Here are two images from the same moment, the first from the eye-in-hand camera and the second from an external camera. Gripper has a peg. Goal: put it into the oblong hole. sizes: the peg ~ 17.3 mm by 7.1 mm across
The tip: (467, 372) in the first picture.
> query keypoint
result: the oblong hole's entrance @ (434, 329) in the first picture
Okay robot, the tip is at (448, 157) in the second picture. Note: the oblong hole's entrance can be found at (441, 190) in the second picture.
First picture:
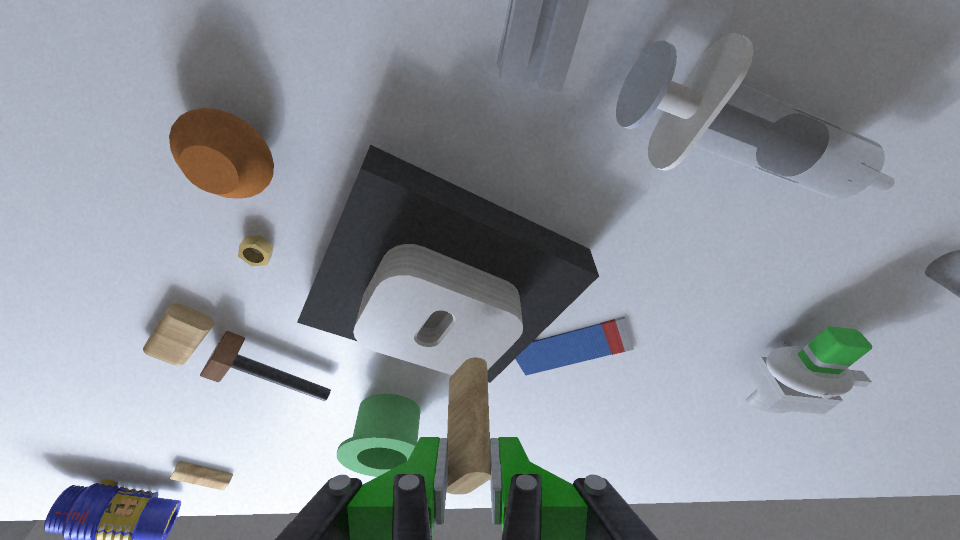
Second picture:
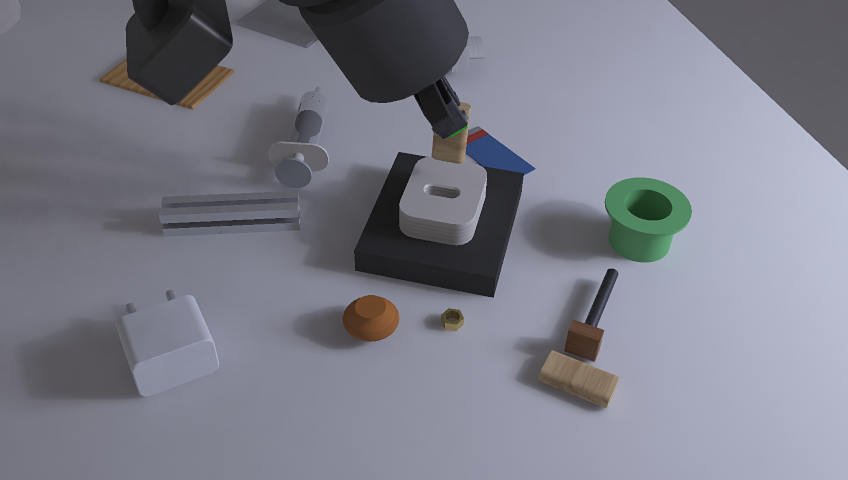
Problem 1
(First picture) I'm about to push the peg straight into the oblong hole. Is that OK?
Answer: No. Tilt the peg's tail end 3 degrees to the near side, pivoting on its tip. Shift the peg 11.1 mm left and 5.2 mm to the near side. Then guide it straight in.

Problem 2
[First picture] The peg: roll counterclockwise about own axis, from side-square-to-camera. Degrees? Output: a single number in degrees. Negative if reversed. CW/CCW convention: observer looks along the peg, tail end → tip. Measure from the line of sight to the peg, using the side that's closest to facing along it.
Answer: -27

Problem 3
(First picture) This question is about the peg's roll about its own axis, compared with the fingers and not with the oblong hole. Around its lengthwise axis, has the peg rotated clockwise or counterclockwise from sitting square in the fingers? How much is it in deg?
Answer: Clockwise, 28 degrees
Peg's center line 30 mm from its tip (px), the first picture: (467, 473)
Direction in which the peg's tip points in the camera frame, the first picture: [-0.01, -0.70, 0.72]
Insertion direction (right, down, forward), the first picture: [-0.01, -0.66, 0.75]
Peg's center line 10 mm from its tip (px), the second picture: (449, 141)
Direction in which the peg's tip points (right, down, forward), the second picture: [-0.06, 0.73, 0.68]
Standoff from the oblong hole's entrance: 12.2 mm
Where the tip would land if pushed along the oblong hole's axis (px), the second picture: (447, 176)
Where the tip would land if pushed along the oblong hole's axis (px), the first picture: (467, 340)

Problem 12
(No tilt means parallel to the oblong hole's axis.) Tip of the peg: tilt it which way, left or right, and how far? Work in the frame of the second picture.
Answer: 3° to the right
